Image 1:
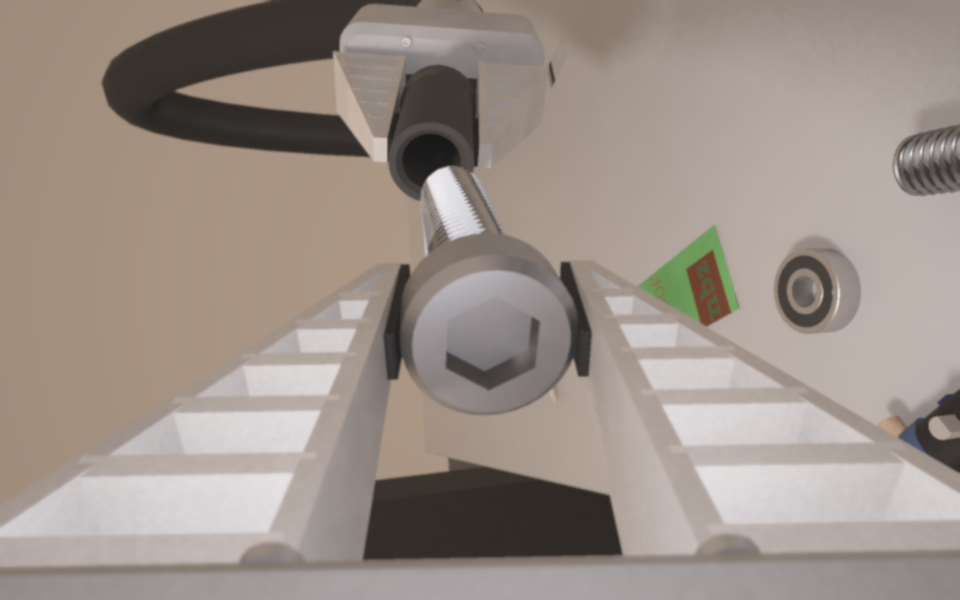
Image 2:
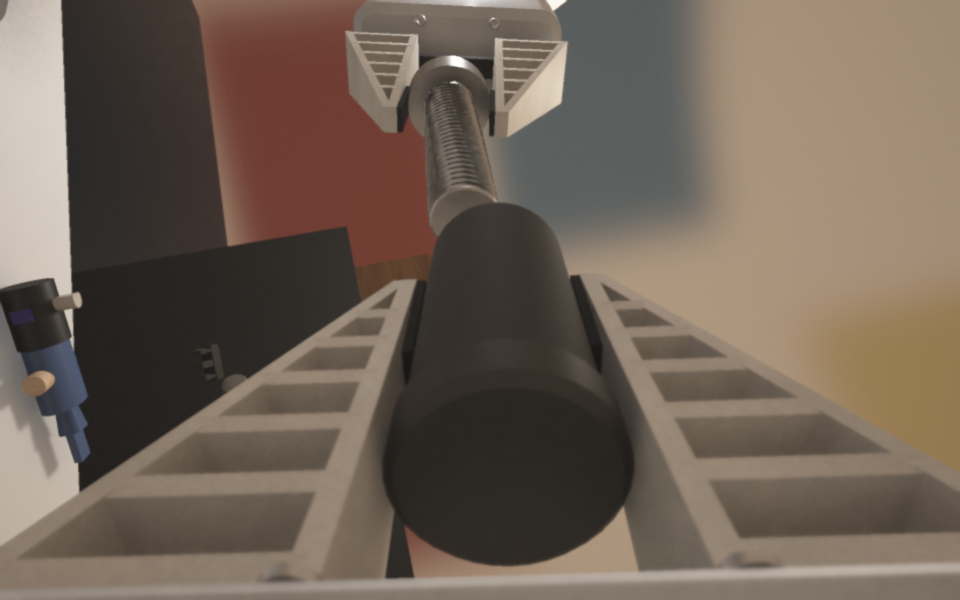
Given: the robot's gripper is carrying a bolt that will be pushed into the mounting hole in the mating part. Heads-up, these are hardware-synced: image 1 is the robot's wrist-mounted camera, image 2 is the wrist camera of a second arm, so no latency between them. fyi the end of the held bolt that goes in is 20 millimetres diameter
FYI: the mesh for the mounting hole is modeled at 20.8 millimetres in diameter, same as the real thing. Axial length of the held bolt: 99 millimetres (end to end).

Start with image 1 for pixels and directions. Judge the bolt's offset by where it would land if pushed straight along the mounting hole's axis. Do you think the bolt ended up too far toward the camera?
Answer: Yes
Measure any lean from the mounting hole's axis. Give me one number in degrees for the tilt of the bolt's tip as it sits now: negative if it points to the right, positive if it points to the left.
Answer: +4°
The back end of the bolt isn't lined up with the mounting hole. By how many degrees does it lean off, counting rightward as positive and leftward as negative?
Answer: +4°
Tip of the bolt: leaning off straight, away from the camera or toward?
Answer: Away
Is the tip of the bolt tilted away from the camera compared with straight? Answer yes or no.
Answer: yes
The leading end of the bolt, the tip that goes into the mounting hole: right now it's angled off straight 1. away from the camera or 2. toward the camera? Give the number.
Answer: 1
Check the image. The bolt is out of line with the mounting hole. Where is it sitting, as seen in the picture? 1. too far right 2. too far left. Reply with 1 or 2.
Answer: 1
